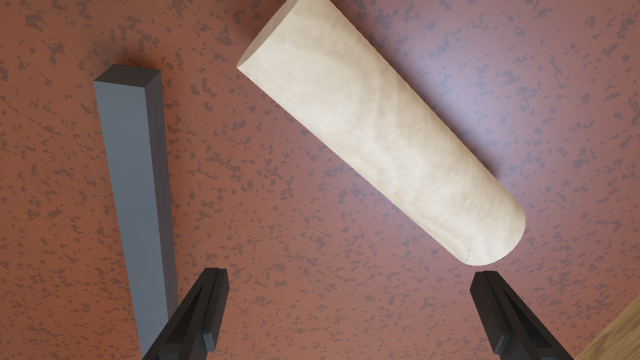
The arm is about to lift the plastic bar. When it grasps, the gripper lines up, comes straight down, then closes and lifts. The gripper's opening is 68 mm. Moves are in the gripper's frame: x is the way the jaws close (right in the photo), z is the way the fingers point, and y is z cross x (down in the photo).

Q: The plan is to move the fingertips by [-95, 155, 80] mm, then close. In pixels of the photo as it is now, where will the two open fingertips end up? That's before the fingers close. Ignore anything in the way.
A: [133, 342] and [236, 343]

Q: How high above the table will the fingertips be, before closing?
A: 7 mm

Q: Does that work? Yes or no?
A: Yes

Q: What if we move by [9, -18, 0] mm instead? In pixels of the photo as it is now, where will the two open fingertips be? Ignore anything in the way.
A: [257, 229] and [524, 232]

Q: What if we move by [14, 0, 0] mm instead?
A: [280, 277] and [522, 280]

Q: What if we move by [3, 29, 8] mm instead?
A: [251, 317] and [453, 319]

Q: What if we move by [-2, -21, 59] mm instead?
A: [245, 116] and [429, 119]
